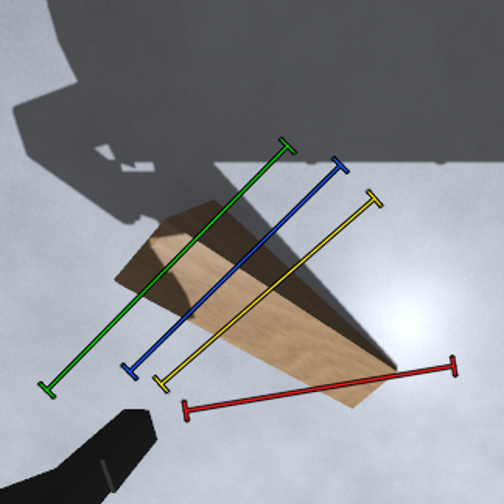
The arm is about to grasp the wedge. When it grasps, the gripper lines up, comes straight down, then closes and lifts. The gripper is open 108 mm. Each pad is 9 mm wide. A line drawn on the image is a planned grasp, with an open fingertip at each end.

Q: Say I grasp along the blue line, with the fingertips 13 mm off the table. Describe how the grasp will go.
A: It's held firmly, and lifts cleanly.
